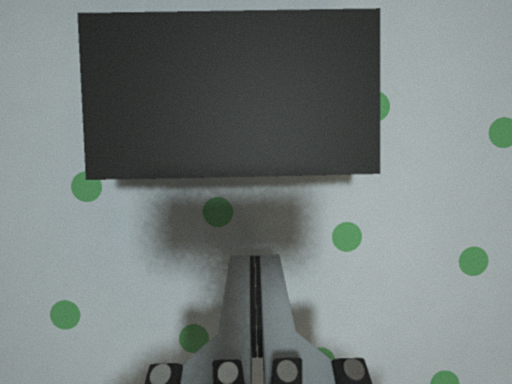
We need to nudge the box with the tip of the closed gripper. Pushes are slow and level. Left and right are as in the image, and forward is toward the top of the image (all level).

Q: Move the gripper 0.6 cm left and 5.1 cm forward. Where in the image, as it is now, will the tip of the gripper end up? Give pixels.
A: (236, 123)

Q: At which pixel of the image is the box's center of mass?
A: (234, 104)

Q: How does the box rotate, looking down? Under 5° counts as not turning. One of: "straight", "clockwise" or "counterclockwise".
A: straight

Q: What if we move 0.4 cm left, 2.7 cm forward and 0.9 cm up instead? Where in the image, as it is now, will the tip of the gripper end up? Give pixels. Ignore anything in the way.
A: (243, 196)
